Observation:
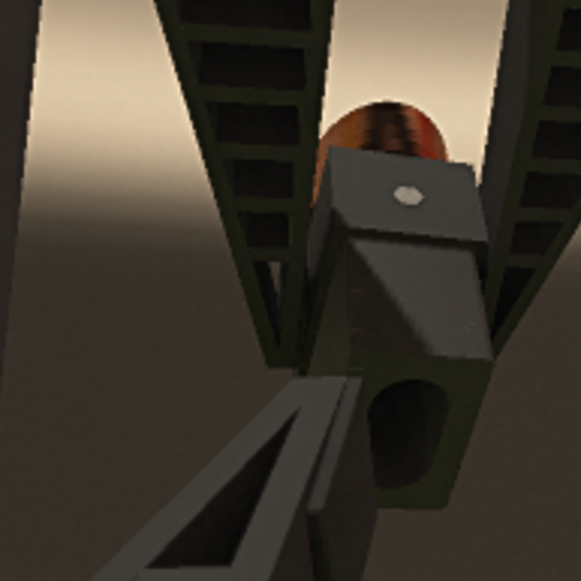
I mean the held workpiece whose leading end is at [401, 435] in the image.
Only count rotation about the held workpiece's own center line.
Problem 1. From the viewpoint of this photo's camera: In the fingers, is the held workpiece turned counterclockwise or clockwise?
Clockwise
